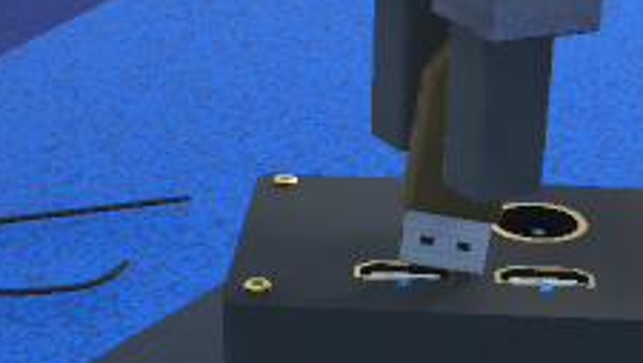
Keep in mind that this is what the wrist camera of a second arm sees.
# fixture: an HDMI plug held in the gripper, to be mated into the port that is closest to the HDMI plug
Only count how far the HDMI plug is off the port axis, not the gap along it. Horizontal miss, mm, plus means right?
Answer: 6 mm
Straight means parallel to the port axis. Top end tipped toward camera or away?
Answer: away
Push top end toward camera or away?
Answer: toward
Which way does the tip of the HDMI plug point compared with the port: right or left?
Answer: Left
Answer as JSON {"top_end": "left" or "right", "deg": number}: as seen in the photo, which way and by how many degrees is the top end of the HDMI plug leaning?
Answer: {"top_end": "right", "deg": 8}
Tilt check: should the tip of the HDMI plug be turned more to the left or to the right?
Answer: right
